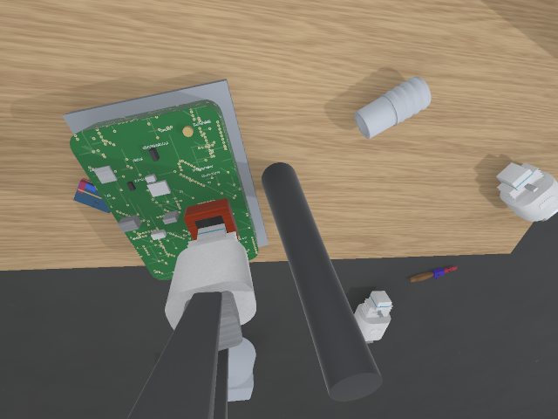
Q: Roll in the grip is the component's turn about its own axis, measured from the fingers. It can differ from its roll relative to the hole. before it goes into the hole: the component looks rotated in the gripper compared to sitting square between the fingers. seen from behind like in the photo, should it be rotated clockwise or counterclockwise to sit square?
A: clockwise

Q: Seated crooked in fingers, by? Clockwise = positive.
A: -5.3°

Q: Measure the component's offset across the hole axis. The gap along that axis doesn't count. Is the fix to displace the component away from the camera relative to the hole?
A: No

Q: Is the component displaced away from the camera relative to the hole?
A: Yes

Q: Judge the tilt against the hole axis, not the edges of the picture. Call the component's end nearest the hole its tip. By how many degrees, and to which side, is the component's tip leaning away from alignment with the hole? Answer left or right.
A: 2.1 degrees, left

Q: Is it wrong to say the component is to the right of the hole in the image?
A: No

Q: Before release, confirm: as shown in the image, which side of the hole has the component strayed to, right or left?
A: Right

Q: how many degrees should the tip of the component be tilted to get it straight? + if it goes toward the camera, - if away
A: +5.1°

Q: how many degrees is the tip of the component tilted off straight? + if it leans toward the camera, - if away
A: -5.1°

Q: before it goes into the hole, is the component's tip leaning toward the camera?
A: no
